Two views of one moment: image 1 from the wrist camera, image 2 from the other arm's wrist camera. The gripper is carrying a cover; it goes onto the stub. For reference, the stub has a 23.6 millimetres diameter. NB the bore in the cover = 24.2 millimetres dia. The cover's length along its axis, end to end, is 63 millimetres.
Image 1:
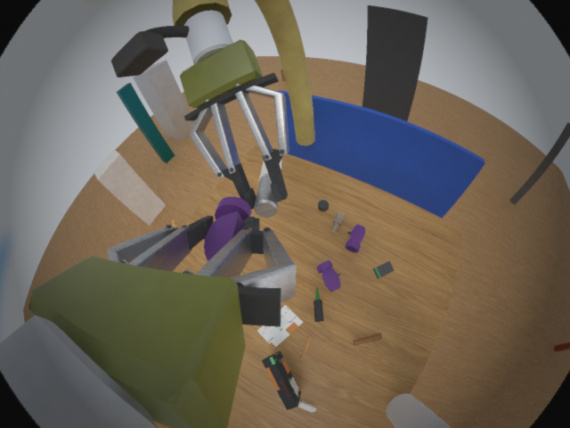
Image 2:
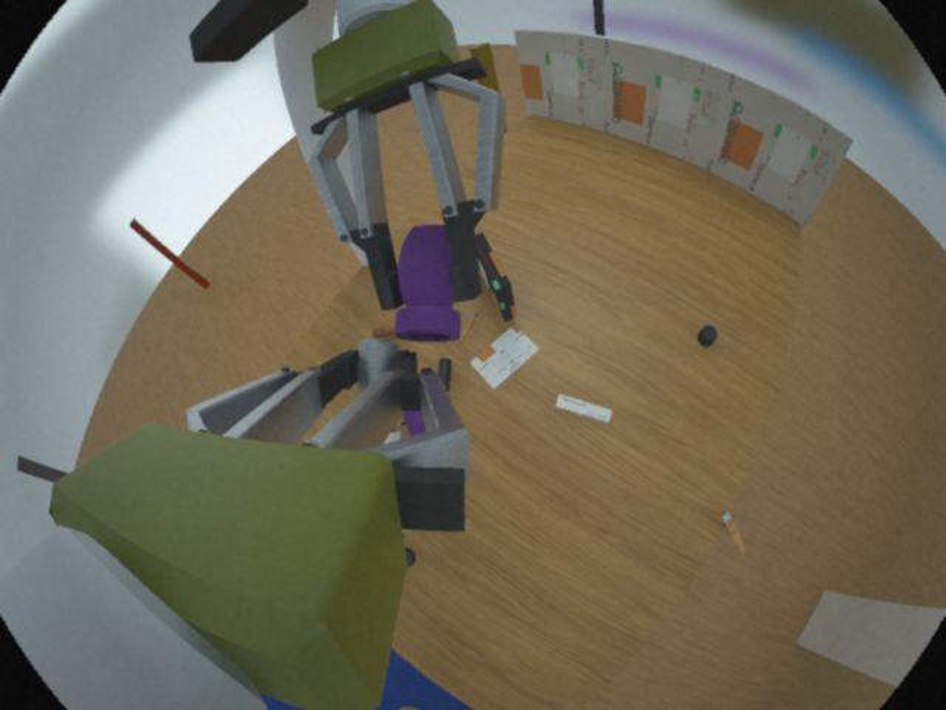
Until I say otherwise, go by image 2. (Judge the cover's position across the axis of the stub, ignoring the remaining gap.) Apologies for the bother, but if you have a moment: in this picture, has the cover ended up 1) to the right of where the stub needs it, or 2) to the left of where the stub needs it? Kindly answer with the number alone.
1

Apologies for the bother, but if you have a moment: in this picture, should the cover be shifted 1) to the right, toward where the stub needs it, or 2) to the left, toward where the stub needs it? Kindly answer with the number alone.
2

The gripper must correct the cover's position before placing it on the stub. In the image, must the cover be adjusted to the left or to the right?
To the left

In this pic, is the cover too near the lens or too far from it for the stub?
Too near
